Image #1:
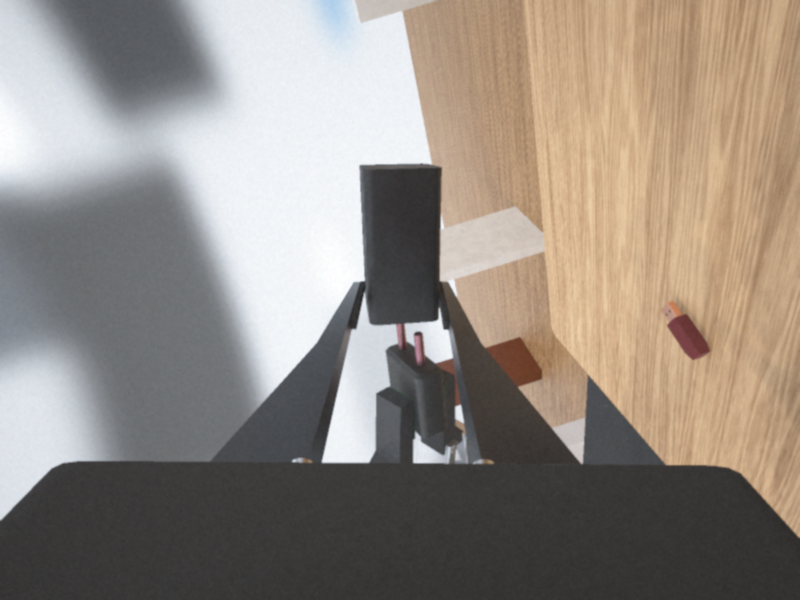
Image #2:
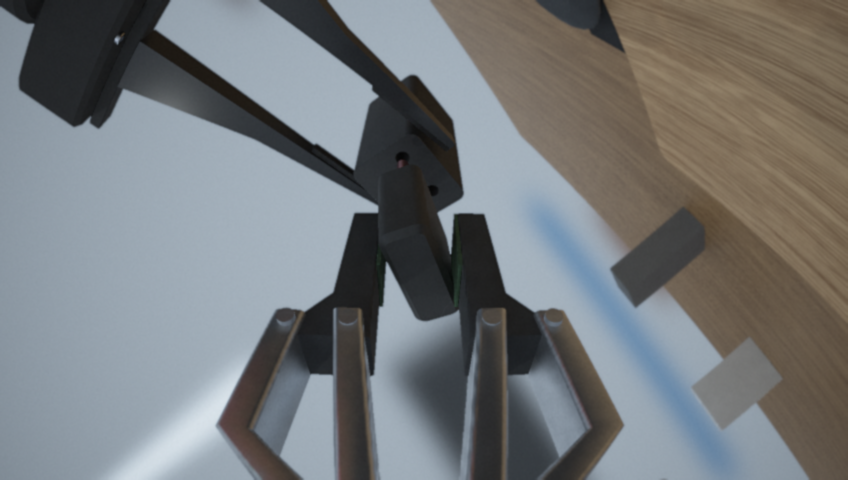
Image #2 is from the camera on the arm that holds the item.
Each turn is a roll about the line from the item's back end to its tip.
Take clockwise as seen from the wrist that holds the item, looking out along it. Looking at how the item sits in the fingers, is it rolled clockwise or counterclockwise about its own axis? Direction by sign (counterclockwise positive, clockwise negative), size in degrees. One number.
18.8
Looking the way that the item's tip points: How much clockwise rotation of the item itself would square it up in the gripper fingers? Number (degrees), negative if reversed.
18.8
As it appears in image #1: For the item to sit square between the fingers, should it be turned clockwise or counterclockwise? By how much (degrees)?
Counterclockwise, 18.8°
